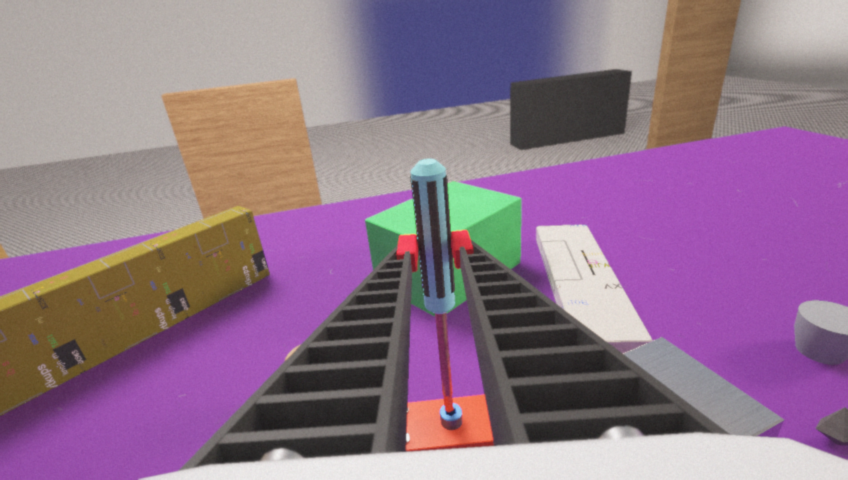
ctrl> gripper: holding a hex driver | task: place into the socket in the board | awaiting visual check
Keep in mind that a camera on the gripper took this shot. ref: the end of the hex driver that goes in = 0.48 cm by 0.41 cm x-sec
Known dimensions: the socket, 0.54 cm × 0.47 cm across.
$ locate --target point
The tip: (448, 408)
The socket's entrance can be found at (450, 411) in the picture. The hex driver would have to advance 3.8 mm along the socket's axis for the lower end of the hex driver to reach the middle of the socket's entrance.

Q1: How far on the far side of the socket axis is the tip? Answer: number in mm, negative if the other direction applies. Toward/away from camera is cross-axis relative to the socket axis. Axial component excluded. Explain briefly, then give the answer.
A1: Tip at (448, 408), socket at (450, 411)
Gap along the axis ≈ 3.8 mm
Pushed straight in, it lands at (449, 414)
Its miss has a component of 2.9 px nearer to the camera
Scale that way ≈ 1.71 px/mm
Offset = 2.9 / 1.71 = 1.7 mm
Answer: -1.7
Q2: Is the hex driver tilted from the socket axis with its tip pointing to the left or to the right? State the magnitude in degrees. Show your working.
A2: Tip at (448, 408)
50 mm back along its center line: (441, 322)
If it were straight, that would be at (441, 322)
The difference has a component of 0.3 px to the left
At about 2.41 px/mm, that's 0.3 / 2.41 = 0.1 mm
Its top leans asin(0.1 / 50) = 0° that way
Answer: 0°
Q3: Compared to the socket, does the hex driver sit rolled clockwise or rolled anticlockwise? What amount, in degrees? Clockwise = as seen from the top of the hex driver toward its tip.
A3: Can't tell exactly from this view: somewhere between 10° clockwise and 19° anticlockwise. A closer look or another angle would help.
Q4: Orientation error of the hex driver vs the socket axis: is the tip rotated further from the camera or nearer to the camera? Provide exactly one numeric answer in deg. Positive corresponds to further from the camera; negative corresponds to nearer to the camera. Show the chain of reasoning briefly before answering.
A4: If it were straight, the hex driver would be seen about 42° from end-on
It's seen about 42° from end-on
Its top leans 42 - 42 = 0°
Answer: 0
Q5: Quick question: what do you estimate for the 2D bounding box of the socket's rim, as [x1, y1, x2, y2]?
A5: [445, 406, 455, 415]
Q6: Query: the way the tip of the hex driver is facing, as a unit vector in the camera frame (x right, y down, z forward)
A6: [0.09, 0.89, 0.45]
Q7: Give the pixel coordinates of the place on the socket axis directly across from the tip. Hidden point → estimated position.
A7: (450, 405)
